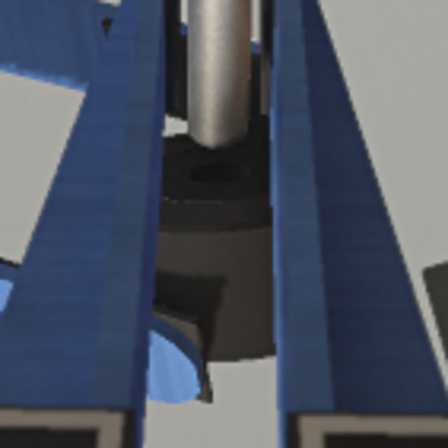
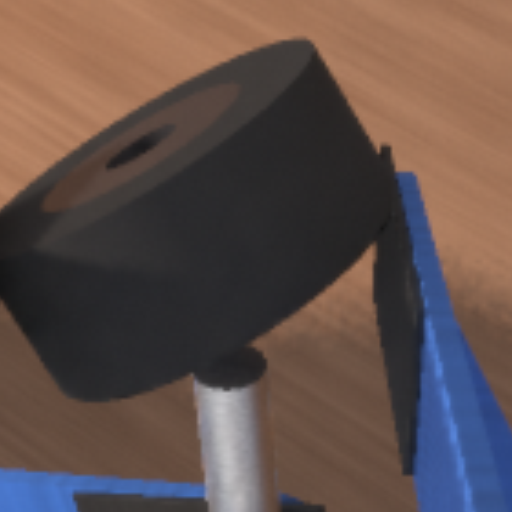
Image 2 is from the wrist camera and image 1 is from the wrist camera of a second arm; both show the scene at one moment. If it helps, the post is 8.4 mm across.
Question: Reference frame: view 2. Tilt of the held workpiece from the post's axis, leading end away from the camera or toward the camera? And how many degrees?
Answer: toward, 18°
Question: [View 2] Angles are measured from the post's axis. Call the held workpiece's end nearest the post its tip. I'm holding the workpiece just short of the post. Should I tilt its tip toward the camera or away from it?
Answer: Away from the camera.
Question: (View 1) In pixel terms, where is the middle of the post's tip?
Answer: (217, 125)
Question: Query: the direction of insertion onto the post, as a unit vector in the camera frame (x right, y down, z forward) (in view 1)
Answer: [0.02, -0.78, -0.62]
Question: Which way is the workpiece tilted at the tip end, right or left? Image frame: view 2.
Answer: Right
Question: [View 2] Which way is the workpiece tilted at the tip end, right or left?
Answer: Right
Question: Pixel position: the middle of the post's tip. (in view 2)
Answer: (229, 366)
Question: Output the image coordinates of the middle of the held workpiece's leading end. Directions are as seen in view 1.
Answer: (219, 172)
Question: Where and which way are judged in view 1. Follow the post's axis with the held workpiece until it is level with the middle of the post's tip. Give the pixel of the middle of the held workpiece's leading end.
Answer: (221, 121)
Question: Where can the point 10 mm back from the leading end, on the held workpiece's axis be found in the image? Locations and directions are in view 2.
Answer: (181, 211)
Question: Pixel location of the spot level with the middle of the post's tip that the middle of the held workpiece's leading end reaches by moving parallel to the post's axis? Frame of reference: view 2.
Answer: (237, 365)
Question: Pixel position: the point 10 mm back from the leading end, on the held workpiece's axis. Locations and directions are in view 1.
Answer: (224, 240)
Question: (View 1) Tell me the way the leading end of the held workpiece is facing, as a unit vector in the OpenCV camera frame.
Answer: [-0.06, -0.99, -0.14]
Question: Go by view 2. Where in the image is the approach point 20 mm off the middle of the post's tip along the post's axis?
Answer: (213, 216)
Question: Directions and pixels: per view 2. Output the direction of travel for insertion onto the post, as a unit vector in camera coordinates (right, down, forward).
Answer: [0.11, 0.85, 0.52]
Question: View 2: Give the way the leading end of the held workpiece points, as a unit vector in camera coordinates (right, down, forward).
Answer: [0.52, 0.83, 0.19]
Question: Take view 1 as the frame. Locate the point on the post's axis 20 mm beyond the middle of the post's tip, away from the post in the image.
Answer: (215, 220)
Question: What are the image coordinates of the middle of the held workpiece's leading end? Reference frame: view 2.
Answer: (229, 288)
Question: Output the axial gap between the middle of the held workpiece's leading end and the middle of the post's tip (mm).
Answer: 10.6 mm
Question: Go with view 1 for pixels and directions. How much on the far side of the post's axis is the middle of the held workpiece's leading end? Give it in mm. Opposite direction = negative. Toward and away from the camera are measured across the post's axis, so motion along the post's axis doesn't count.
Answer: +0.8
